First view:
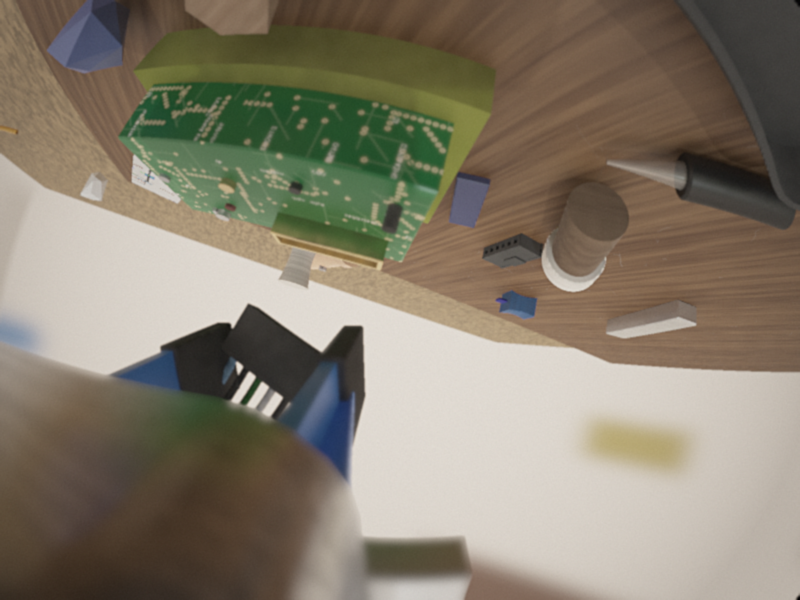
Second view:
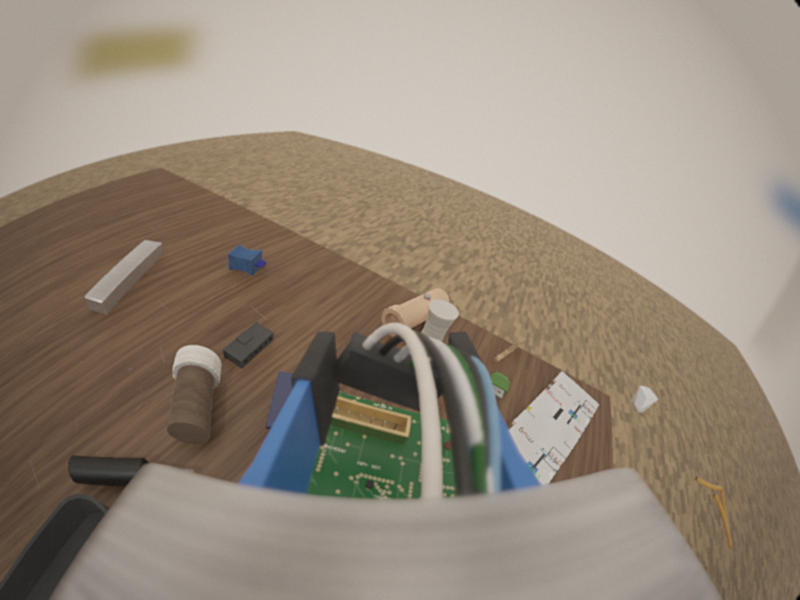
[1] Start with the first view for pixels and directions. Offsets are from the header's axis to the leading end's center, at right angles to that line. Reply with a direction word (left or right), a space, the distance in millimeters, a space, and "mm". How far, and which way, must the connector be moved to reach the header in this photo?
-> right 1.9 mm
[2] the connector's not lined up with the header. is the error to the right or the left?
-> to the left
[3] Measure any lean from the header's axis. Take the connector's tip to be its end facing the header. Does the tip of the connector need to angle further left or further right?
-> Further left
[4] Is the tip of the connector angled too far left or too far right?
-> Too far right
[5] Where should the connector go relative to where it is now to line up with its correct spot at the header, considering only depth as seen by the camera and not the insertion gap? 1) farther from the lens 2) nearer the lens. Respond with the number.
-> 1
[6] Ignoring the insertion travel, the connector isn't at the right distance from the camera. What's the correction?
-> Move it farther from the camera.
